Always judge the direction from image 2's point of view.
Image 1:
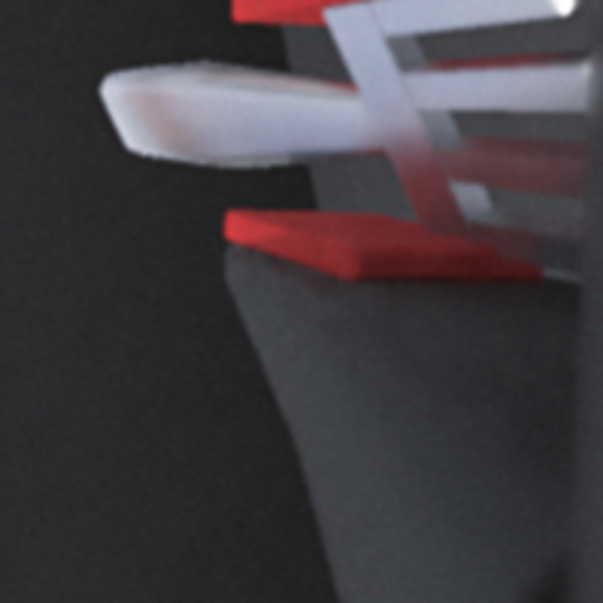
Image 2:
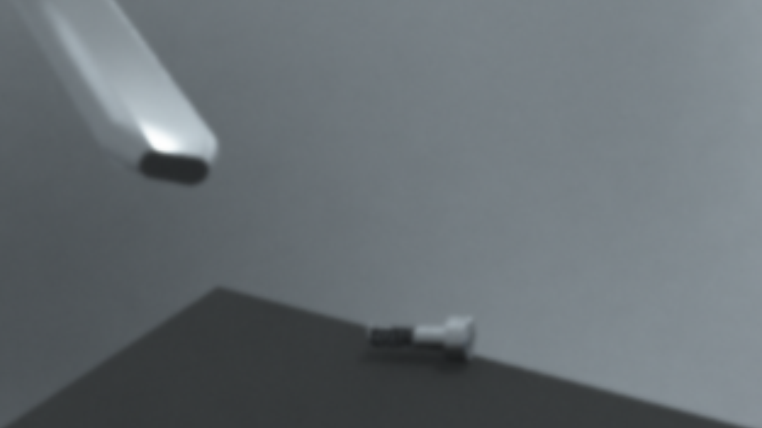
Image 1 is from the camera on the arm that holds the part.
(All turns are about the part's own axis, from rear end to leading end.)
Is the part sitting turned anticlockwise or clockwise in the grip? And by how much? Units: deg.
Clockwise, 28 degrees
